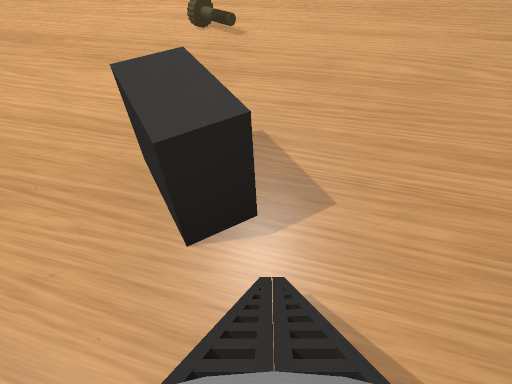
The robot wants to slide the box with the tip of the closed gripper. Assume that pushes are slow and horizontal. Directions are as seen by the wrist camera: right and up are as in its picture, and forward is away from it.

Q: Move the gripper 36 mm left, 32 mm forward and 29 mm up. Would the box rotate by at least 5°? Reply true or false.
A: true
